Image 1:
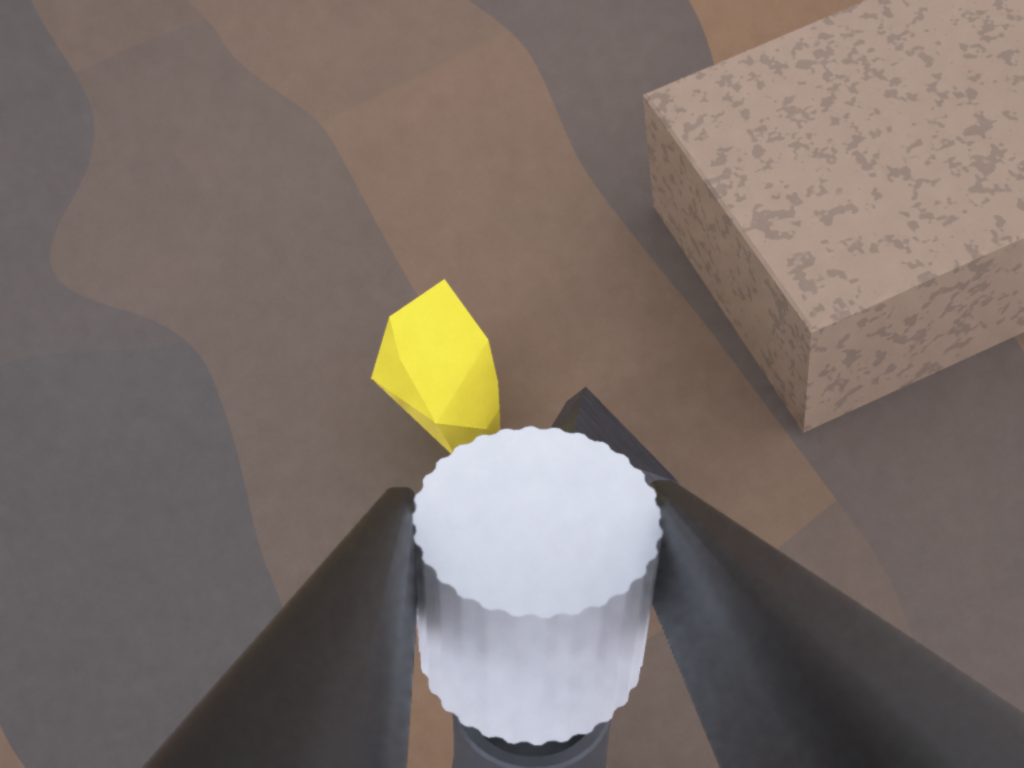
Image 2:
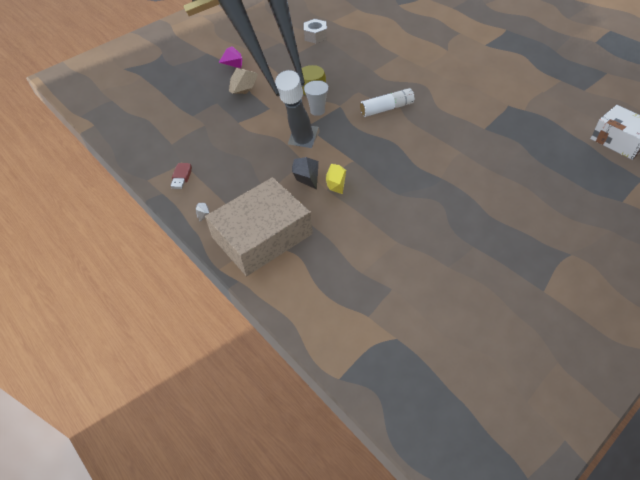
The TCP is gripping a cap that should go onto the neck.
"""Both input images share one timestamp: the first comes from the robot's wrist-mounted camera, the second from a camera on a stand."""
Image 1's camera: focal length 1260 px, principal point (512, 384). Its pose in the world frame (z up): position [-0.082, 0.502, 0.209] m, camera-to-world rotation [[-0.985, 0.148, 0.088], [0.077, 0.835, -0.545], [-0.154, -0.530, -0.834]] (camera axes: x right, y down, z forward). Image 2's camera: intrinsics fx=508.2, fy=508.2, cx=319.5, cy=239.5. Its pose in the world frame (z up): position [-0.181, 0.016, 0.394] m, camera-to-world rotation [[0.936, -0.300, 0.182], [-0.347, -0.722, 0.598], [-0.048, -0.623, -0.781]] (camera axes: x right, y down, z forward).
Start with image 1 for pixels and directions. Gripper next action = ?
It's lined up and straight, so push it straight on.
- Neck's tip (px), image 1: (532, 697)
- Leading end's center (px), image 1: (531, 645)
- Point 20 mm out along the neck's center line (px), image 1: (537, 590)
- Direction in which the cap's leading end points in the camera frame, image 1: [-0.02, 0.73, 0.68]
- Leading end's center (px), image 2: (291, 94)
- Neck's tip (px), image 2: (292, 100)
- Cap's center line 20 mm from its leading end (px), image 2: (287, 81)
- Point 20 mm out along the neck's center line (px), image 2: (289, 88)
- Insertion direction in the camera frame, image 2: [0.13, 0.37, 0.92]
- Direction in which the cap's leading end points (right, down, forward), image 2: [0.14, 0.37, 0.92]
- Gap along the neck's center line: 10.4 mm
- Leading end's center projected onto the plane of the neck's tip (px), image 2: (293, 100)
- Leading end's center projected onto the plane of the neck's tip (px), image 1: (528, 697)
